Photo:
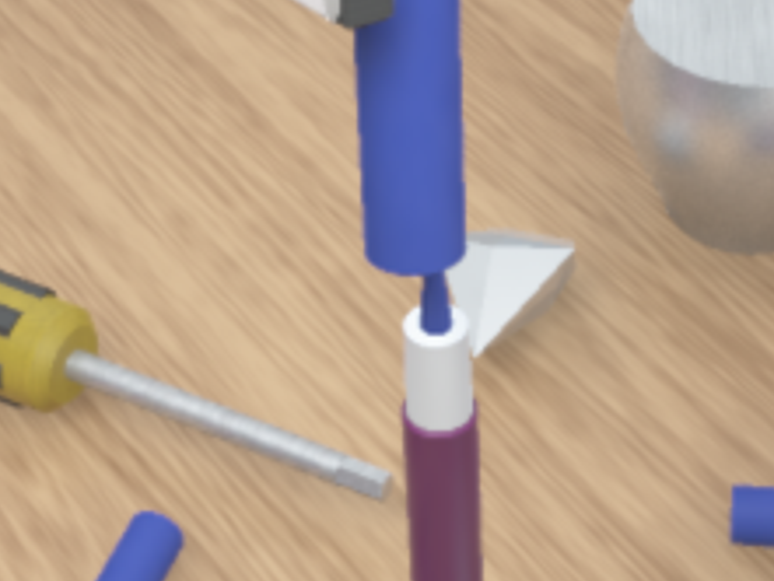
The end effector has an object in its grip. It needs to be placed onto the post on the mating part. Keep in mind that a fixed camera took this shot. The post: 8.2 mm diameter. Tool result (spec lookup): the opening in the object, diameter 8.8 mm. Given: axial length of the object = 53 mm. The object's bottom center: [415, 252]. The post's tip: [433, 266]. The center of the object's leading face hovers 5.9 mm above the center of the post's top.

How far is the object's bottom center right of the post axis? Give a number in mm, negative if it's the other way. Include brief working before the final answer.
Bottom at [415, 252], post at [433, 266]
Gap along the axis ≈ 5.9 mm
Pushed straight on, it lands at [417, 291]
Its miss has a component of 17.4 px left
Scale that way ≈ 8.77 px/mm
Offset = 17.4 / 8.77 = 2.0 mm
=> -2.0
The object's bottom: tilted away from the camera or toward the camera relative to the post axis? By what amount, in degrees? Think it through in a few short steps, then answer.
Bottom at [415, 252]
20 mm back along its center line: [409, 90]
If it were straight, that would be at [408, 112]
The difference has a component of 25.1 px away from the camera
At about 5.73 px/mm, that's 25.1 / 5.73 = 4.4 mm
Its back end leans asin(4.4 / 20) = 13° that way, so its bottom points toward the camera
=> Toward, 13°
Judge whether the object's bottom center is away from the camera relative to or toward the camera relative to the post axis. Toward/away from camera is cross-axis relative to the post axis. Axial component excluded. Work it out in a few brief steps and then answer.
Bottom at [415, 252], post at [433, 266]
Gap along the axis ≈ 5.9 mm
Pushed straight on, it lands at [417, 291]
Its miss has a component of 24.0 px toward the camera
Scale that way ≈ 5.92 px/mm
Offset = 24.0 / 5.92 = 4.1 mm
=> Toward
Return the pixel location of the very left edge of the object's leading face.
[364, 254]
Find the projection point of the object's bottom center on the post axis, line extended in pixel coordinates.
[431, 227]
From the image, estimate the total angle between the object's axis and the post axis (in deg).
13°
